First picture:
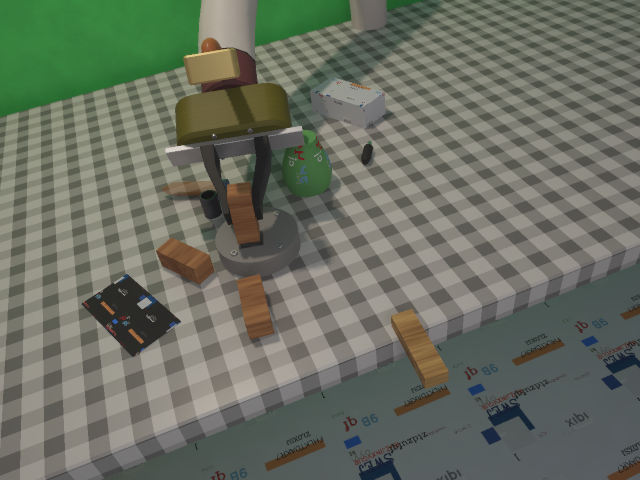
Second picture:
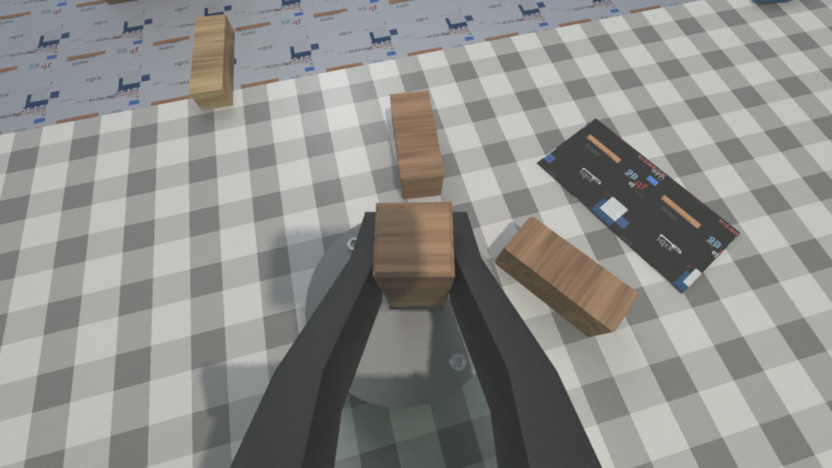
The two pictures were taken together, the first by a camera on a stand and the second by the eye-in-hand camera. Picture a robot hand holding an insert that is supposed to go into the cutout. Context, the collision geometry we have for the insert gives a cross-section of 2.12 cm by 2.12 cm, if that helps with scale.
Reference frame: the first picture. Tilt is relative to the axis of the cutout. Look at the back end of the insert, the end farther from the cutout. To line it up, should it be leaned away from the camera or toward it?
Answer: Toward it

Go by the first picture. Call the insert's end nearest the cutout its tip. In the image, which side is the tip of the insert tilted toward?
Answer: Left

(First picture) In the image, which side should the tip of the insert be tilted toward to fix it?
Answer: Right

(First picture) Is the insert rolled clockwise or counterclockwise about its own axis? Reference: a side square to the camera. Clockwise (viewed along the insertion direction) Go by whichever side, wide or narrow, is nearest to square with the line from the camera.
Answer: clockwise

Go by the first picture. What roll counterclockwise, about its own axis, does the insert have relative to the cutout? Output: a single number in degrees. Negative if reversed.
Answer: 0
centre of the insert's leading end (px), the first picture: (248, 236)
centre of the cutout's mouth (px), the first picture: (251, 238)
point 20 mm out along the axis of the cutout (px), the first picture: (247, 223)
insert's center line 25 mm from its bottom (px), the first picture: (244, 215)
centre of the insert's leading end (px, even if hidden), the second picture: (418, 281)
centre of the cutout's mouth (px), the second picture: (414, 283)
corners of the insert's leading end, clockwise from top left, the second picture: (396, 259), (440, 258), (442, 304), (395, 304)
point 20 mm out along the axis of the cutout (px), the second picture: (414, 270)
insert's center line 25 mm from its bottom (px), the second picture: (416, 265)
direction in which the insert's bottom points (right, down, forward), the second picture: [0.03, 0.34, 0.94]
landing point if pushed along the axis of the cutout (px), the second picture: (418, 283)
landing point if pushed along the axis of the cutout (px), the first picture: (249, 239)
